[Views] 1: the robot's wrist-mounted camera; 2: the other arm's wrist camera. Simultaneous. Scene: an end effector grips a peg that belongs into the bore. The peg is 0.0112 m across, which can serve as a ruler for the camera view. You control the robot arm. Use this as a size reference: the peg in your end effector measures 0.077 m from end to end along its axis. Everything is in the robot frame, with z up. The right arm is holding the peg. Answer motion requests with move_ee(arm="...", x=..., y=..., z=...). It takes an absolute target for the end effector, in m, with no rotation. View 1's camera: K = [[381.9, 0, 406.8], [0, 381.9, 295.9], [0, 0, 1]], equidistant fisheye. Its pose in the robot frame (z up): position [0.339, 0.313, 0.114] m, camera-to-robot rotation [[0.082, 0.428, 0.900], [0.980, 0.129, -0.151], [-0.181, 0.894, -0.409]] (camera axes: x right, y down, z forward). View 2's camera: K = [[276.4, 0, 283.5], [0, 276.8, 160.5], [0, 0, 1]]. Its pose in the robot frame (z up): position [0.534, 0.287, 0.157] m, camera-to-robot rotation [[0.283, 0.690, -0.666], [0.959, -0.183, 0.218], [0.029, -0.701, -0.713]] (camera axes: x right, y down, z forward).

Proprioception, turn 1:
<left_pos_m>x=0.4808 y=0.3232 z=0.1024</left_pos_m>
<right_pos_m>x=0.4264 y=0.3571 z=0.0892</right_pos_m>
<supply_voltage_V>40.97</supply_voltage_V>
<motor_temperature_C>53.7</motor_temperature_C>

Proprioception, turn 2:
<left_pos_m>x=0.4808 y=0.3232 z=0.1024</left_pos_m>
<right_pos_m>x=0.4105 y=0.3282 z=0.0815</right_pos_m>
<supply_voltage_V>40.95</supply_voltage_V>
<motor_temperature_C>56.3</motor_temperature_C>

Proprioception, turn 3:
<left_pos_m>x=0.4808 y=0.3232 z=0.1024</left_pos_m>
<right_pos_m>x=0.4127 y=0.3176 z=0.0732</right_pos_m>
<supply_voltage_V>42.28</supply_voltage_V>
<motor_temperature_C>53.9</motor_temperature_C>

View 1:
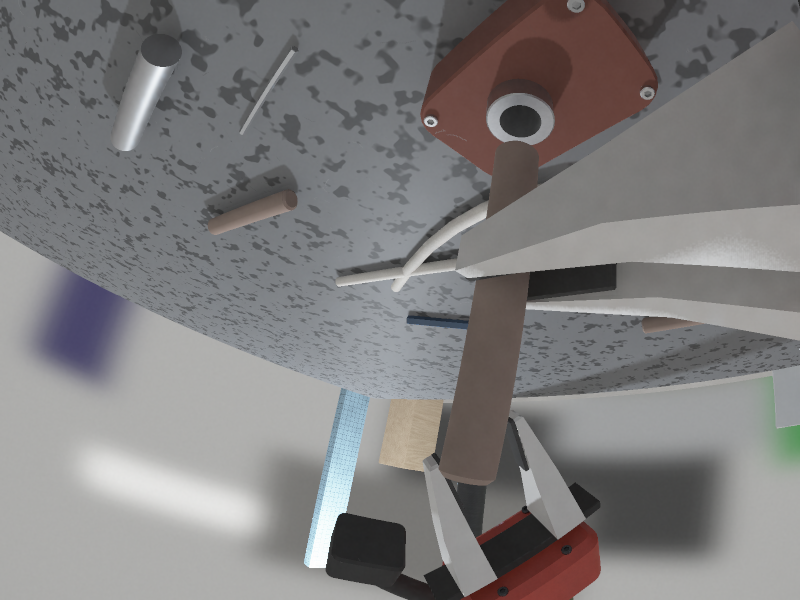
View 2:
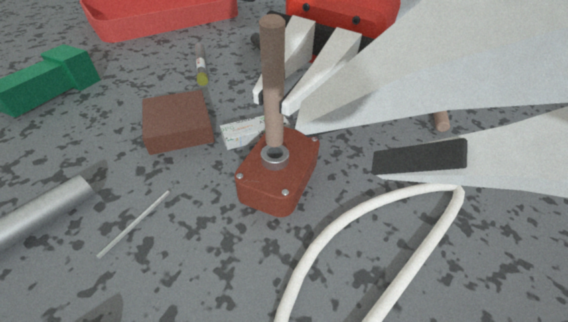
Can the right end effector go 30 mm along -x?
move_ee(arm="right", x=0.3827, y=0.3176, z=0.0732)
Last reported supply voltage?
42.28 V
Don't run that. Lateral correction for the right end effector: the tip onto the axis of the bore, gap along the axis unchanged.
move_ee(arm="right", x=0.4113, y=0.3183, z=0.0732)
